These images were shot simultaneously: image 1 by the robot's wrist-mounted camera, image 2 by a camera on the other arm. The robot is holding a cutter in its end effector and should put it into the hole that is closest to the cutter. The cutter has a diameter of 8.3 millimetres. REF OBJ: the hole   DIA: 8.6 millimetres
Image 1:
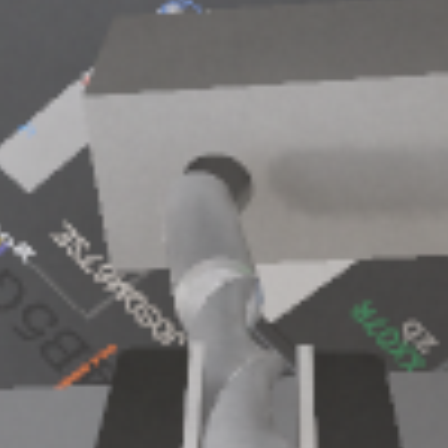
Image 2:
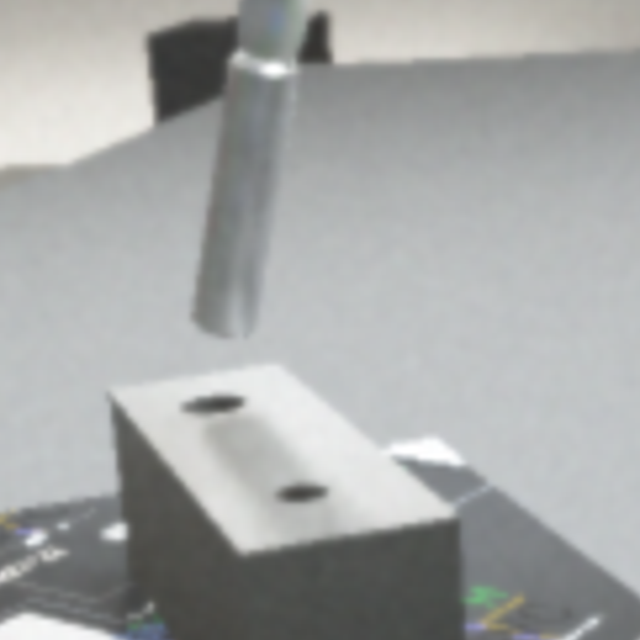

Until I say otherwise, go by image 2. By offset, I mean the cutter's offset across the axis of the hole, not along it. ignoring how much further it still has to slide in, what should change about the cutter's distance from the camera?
make it closer
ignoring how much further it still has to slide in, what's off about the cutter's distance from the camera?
it's too far
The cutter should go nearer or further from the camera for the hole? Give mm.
Nearer, 1.6 mm.
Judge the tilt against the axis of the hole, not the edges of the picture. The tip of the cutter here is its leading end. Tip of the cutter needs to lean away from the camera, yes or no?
No
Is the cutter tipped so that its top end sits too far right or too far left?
right
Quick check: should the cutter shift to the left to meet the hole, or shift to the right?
It should shift to the left.
